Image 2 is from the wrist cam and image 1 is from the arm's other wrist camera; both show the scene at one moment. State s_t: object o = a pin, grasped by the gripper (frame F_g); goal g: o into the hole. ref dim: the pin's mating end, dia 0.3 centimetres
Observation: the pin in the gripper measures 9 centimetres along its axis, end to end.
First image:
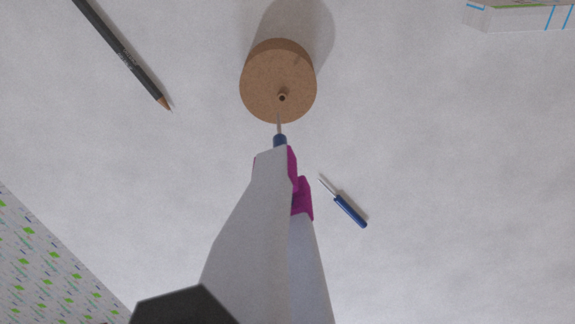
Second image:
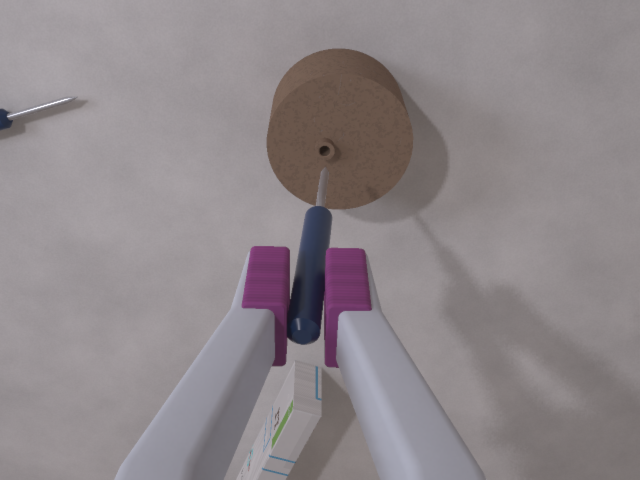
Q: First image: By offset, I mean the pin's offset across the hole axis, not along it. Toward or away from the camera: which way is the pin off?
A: Away from the camera
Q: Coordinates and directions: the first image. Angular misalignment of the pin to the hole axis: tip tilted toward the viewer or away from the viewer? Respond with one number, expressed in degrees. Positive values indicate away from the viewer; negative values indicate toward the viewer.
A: -3.3
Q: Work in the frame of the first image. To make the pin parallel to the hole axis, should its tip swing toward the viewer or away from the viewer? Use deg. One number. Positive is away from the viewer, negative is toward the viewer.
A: 3.3
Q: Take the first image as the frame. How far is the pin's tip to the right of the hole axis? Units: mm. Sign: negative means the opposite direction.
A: -3
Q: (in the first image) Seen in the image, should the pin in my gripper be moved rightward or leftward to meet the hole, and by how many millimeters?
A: Rightward, 3 mm
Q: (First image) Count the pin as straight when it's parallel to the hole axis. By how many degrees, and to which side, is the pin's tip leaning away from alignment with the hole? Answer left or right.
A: 2.9 degrees, left
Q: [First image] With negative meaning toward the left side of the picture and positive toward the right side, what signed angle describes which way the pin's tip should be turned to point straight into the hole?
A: +2.9°
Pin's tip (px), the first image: [277, 111]
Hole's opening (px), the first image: [282, 98]
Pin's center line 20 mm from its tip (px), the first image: [278, 126]
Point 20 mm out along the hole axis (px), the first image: [282, 109]
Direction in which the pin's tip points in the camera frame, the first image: [-0.07, -0.61, 0.79]
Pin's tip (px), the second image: [325, 167]
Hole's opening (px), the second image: [324, 151]
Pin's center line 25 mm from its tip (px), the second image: [320, 202]
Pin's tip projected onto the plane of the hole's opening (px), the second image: [325, 143]
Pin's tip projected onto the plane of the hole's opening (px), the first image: [278, 99]
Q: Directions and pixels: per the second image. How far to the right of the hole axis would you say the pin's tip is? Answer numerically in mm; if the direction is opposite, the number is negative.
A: 0
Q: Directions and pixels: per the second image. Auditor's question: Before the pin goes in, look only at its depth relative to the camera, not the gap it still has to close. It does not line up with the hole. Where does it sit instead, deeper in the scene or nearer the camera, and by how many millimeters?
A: Nearer the camera, 3 mm
